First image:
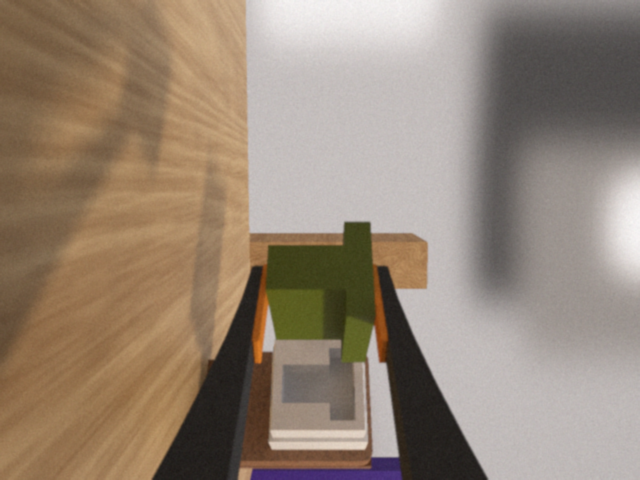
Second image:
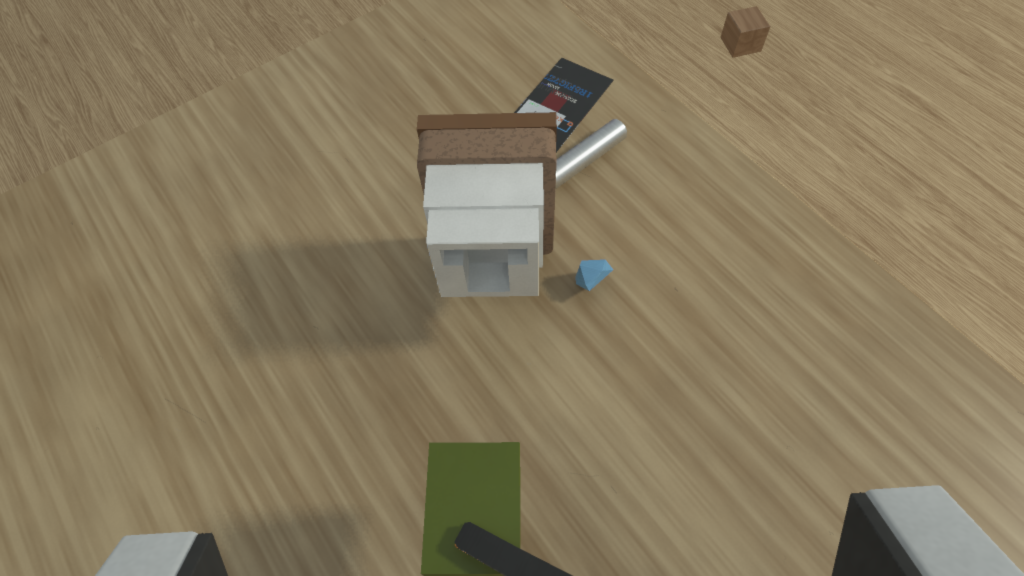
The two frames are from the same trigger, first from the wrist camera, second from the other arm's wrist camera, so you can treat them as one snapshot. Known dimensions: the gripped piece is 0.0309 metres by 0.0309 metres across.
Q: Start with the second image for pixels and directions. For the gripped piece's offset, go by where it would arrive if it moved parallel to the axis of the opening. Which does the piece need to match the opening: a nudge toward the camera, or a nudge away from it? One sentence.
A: It needs a nudge away from the camera.

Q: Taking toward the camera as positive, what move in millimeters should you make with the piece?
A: -0.7 mm

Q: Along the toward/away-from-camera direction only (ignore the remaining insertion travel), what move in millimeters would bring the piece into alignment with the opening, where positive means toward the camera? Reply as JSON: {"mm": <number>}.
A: {"mm": -0.7}

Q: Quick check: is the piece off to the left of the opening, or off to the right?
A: It's off to the left.

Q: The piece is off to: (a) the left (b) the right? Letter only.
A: a
